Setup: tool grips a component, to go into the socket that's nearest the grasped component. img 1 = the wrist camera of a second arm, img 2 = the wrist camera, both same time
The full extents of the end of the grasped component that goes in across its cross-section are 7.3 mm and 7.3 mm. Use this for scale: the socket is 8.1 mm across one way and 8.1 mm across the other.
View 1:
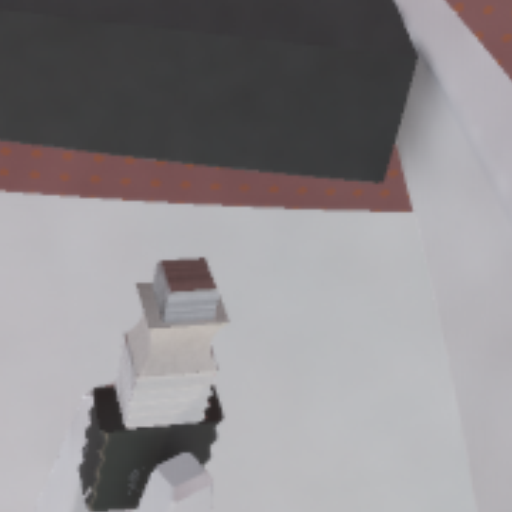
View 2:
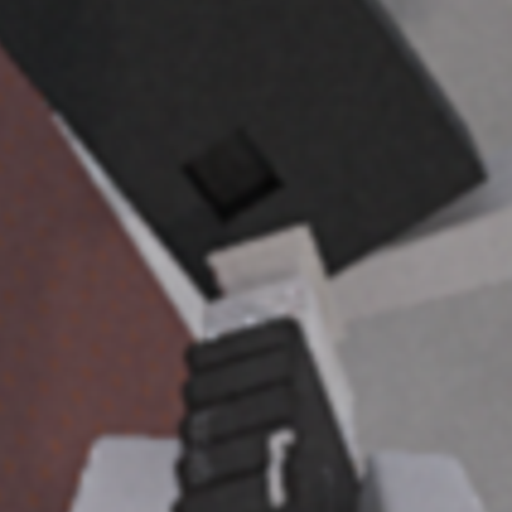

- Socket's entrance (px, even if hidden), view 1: (228, 70)
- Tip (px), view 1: (188, 274)
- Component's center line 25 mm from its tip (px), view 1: (161, 391)
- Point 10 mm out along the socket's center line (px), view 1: (216, 137)
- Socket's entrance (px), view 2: (232, 177)
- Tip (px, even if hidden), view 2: (278, 268)
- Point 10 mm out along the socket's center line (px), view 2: (234, 214)
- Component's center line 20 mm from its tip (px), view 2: (279, 380)
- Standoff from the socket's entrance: 30 mm
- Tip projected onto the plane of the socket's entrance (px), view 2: (265, 149)
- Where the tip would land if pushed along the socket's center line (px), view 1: (225, 88)
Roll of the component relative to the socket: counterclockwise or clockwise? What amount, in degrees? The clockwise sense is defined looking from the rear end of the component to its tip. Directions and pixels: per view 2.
15° clockwise
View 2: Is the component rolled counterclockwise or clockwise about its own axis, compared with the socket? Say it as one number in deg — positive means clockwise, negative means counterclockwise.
15
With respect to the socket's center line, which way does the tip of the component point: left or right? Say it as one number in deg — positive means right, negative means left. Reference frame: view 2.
2
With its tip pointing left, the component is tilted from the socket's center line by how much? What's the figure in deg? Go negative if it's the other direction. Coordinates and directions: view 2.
-2
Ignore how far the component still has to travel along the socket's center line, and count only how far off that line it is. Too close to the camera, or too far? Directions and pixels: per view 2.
Too close.
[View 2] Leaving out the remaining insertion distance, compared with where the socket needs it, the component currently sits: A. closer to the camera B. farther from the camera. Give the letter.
A
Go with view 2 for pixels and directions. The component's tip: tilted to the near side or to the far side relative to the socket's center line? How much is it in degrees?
1° to the near side
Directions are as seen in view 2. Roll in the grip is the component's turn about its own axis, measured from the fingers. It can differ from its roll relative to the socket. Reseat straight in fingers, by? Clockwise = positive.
+24°
